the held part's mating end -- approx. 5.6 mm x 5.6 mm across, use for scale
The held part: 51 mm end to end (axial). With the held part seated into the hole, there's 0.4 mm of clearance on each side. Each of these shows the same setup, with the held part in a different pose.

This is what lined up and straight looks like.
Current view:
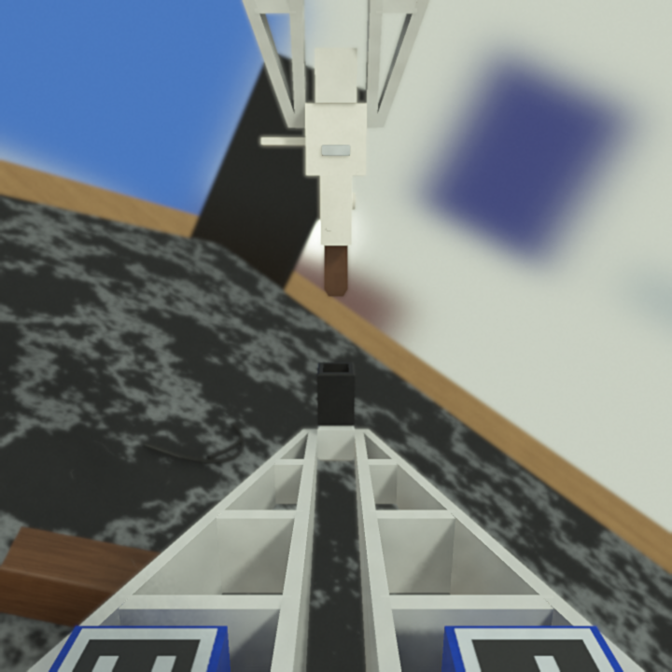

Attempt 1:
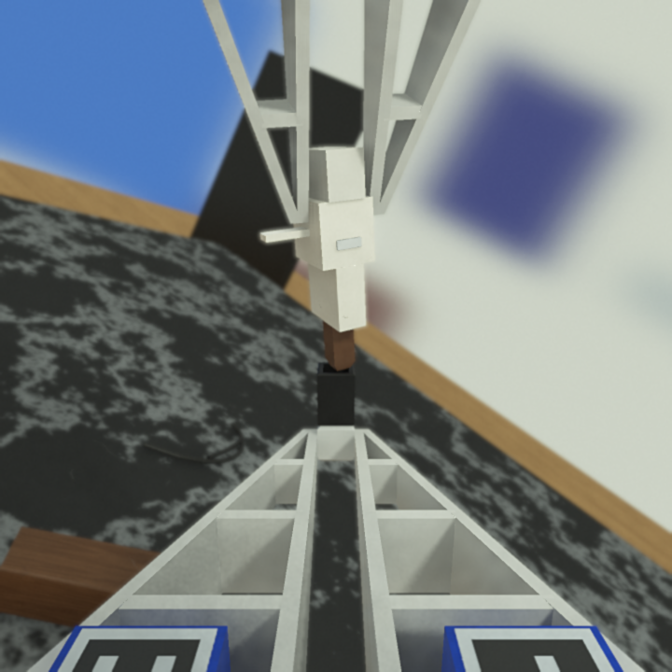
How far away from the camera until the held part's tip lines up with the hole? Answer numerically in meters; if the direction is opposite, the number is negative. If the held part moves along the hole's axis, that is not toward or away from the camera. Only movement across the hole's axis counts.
0.000
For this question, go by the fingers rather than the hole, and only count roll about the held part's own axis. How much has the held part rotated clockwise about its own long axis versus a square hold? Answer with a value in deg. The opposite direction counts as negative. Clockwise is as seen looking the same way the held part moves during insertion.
-12.0
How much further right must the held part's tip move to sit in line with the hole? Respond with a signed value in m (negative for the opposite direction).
-0.001
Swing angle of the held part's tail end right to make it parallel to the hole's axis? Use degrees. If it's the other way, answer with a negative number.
3.2
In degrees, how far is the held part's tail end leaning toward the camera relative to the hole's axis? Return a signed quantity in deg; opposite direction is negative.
5.7
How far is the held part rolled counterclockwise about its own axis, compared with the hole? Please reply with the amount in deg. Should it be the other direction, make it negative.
25.7
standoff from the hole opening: 0.000 m

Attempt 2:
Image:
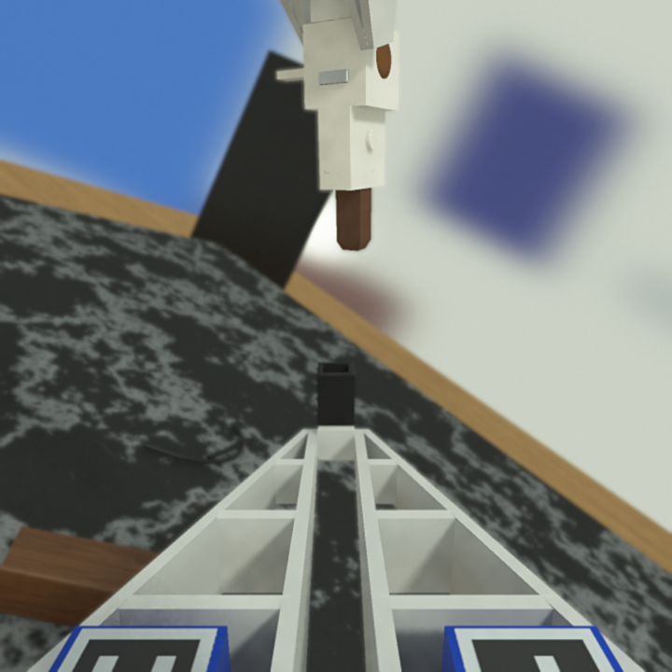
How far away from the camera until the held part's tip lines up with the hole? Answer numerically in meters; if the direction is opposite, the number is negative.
0.010
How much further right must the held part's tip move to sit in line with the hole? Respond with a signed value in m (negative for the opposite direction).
-0.004
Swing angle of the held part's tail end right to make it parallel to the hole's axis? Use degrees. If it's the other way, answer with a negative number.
0.9
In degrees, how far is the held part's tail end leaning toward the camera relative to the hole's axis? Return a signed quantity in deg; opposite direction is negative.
2.6
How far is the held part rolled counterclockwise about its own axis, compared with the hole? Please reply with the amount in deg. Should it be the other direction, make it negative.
-28.0
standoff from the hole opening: 0.030 m

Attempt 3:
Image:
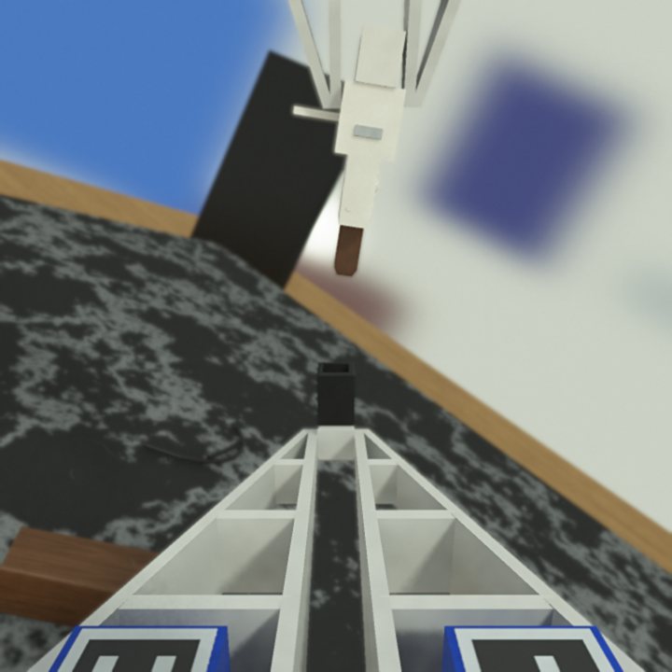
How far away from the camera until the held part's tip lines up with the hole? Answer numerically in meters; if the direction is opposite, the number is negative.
-0.003
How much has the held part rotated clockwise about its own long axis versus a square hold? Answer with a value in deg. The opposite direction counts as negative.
0.4
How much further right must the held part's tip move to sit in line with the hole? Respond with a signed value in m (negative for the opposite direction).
-0.002
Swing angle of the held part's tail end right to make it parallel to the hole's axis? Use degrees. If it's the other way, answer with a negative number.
-8.4
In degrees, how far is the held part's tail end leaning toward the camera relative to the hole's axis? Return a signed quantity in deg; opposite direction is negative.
3.6
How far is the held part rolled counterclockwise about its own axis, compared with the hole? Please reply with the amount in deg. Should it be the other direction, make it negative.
0.4
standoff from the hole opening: 0.023 m
